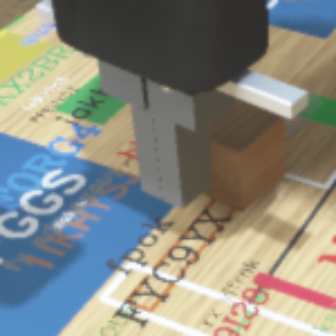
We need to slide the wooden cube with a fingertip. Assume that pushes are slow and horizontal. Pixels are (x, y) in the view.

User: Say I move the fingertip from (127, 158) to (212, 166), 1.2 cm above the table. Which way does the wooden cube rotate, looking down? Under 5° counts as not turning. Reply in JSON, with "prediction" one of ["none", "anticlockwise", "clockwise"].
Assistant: {"prediction": "anticlockwise"}
